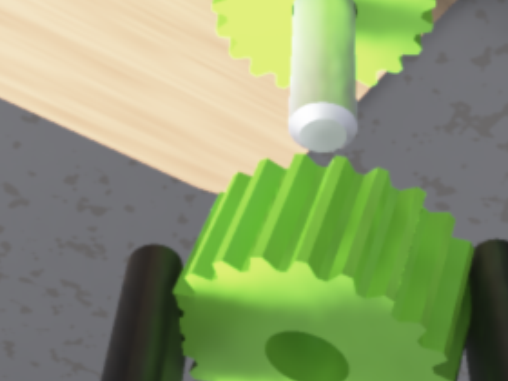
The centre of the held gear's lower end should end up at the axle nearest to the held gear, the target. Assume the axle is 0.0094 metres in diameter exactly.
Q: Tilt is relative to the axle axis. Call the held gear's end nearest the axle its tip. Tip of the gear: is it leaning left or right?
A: Right.

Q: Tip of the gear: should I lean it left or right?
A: Left.

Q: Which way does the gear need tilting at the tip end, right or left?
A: Left

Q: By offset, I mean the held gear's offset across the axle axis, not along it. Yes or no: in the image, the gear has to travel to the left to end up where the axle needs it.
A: Yes

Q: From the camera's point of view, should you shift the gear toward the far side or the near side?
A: The near side

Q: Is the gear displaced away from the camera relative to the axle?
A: Yes

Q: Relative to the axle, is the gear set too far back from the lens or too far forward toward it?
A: Too far back from the lens, 1 mm.
